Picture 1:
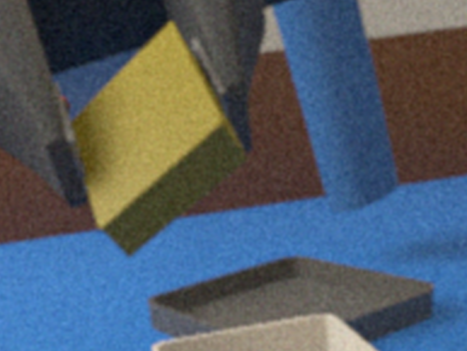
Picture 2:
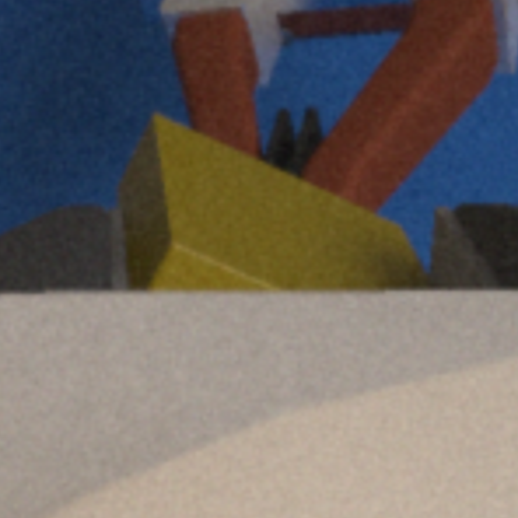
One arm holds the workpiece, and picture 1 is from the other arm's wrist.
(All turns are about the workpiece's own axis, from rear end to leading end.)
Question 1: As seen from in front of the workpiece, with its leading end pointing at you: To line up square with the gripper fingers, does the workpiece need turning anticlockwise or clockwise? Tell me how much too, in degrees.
25° clockwise
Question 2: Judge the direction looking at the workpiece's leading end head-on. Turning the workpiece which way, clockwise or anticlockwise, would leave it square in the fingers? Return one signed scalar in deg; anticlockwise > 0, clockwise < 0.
-25
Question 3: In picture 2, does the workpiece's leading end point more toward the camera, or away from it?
Away
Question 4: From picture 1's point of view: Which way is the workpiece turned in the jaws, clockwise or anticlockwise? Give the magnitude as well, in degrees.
25° anticlockwise
